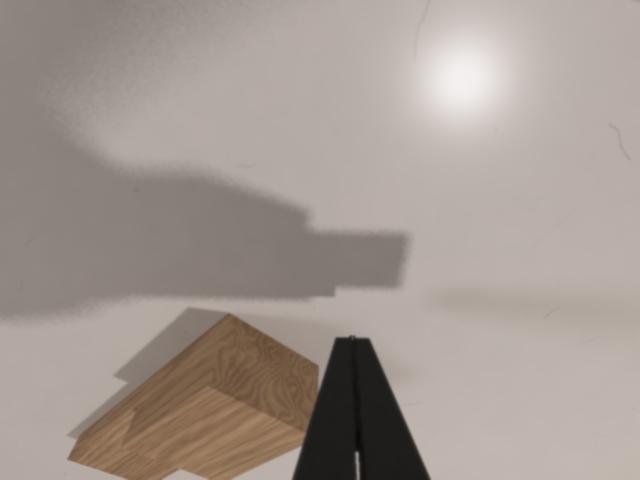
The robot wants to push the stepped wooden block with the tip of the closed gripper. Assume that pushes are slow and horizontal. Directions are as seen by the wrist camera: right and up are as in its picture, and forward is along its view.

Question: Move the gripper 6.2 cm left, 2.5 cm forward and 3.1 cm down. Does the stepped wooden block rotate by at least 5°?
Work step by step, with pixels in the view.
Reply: The push goes from (351, 346) to (198, 402).
In the view, it goes mostly left.
The center of mass is at (194, 417). Projected to the push's height, it's at (186, 445).
The push's line passes above the center of mass.
Pushing left, above the center of mass, turns it counterclockwise.
Answer: Yes
